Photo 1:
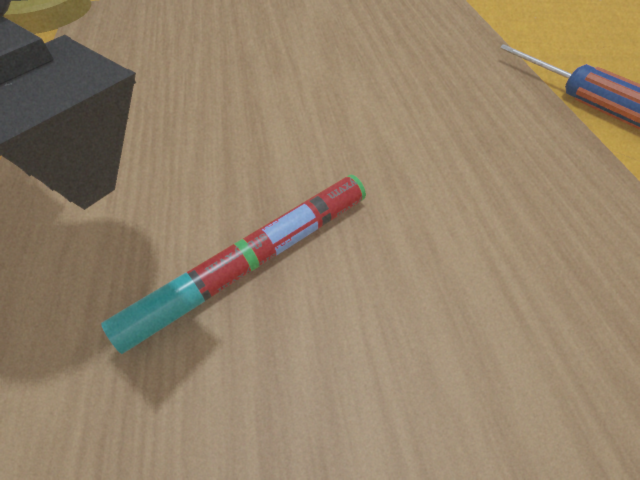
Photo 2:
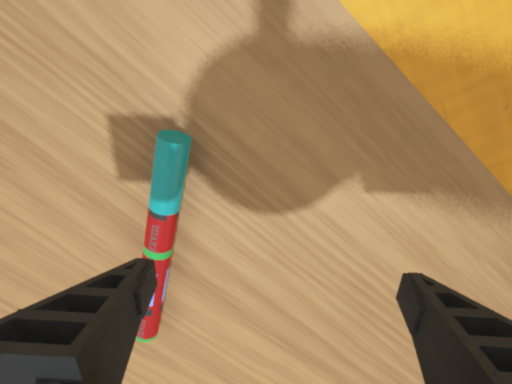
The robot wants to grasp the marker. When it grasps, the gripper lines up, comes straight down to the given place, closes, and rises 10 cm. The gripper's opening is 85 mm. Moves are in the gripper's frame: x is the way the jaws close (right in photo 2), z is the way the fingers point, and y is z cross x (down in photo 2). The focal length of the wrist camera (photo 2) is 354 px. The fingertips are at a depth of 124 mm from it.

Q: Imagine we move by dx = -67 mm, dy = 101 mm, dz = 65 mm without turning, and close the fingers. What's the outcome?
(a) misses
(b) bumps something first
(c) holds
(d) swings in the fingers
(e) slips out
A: c

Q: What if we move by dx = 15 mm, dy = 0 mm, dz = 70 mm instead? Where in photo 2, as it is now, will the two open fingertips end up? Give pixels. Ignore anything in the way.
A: (223, 183) and (386, 191)

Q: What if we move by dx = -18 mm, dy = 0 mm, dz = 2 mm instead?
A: (107, 265) and (344, 278)

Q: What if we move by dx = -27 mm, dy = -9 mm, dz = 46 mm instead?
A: (126, 186) and (312, 195)

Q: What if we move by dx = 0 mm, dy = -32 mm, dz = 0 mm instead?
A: (144, 193) and (420, 206)

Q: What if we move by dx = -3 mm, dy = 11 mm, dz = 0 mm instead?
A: (150, 295) and (382, 308)

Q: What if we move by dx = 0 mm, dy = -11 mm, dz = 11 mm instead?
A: (162, 228) and (395, 239)

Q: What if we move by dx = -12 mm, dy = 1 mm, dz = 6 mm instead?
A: (128, 260) and (358, 273)
